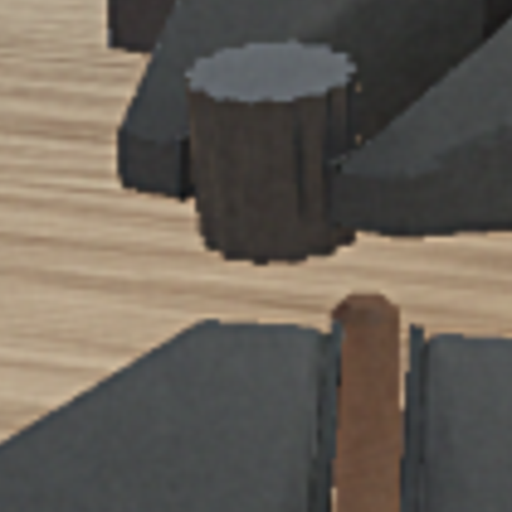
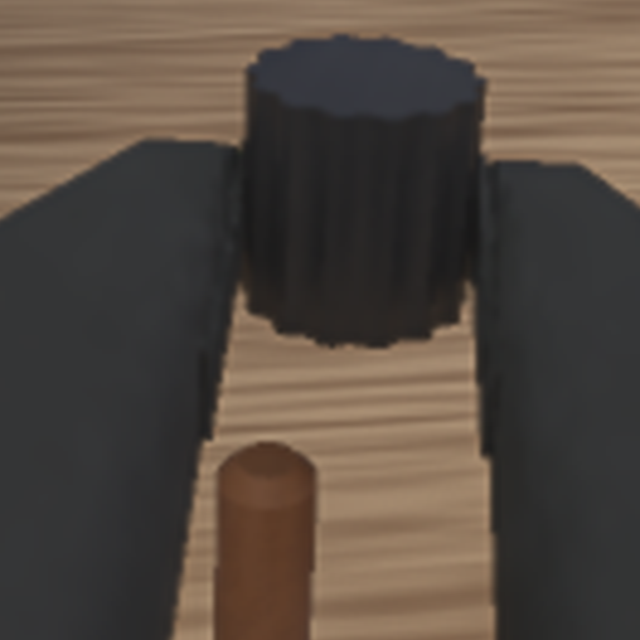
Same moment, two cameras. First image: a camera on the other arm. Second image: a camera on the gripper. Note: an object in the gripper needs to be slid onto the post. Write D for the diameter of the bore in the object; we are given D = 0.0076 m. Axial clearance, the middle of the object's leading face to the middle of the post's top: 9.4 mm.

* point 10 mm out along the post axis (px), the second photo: [272, 341]
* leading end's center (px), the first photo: [281, 230]
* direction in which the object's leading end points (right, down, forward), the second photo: [-0.06, 0.92, 0.40]
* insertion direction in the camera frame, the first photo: [0.00, 0.91, 0.42]
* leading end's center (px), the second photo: [353, 293]
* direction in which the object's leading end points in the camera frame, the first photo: [0.03, 0.88, 0.47]
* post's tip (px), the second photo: [268, 459]
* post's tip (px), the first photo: [365, 299]
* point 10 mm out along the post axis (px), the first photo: [364, 209]
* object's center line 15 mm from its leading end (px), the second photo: [365, 100]
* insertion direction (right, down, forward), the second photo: [-0.06, 0.89, 0.46]
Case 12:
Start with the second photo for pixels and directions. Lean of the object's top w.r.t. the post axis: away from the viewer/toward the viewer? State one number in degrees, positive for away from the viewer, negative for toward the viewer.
4
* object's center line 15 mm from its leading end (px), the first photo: [271, 89]
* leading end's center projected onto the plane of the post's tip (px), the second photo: [347, 401]
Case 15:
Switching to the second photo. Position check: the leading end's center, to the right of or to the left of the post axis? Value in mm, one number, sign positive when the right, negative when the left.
5.6
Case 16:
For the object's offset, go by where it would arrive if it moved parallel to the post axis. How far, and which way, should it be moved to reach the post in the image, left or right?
5.6 mm left
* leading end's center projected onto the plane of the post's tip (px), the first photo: [283, 316]
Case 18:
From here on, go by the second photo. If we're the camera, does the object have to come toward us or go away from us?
toward us
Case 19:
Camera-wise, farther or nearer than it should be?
Farther
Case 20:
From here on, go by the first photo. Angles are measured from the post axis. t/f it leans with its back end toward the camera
true
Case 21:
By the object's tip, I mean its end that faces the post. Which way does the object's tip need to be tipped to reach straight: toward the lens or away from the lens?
Toward the lens, by 3°.
